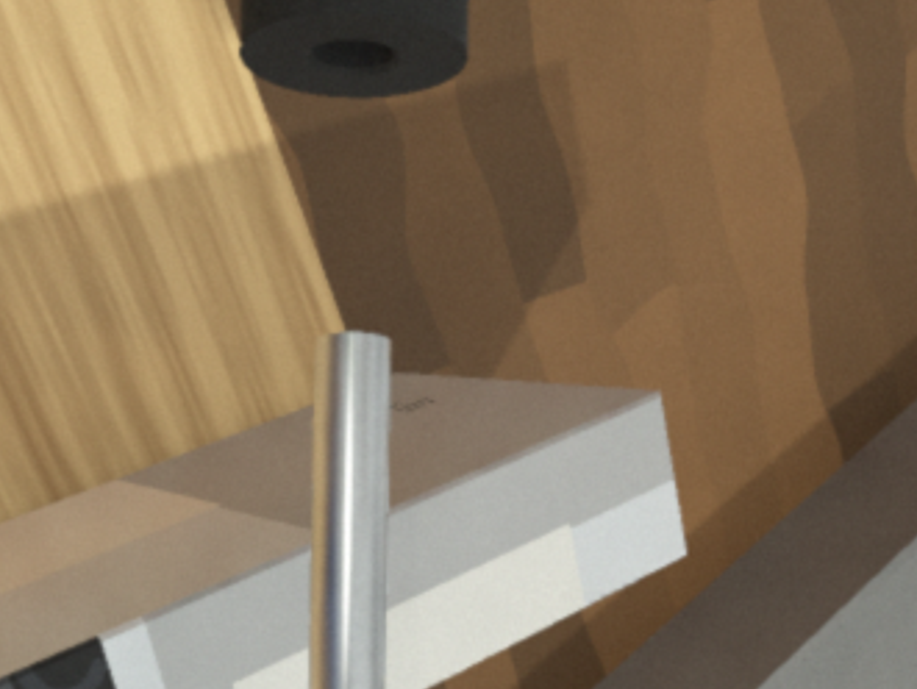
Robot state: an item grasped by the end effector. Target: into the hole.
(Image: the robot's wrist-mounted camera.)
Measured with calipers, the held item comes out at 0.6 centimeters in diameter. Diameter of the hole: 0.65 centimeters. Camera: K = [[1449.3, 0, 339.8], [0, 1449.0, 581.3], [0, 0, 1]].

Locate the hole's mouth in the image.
(353, 58)
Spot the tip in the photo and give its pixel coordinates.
(353, 341)
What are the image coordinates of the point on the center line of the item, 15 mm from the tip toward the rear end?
(349, 531)
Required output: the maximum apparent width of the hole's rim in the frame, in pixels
84
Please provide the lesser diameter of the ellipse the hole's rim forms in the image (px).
31
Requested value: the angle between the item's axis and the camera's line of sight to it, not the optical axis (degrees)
76
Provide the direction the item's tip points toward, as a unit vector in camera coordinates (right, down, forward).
[0.02, -1.00, 0.07]
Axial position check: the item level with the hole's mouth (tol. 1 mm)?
No
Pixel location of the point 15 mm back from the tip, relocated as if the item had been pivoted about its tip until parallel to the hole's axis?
(348, 531)
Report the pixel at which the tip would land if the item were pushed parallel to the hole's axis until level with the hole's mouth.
(358, 74)
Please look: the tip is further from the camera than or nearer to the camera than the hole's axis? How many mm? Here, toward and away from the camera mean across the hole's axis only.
3.3 mm further
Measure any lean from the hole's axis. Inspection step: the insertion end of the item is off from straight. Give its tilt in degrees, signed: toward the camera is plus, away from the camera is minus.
-3°
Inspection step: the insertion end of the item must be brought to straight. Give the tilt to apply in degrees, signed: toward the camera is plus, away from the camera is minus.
3°
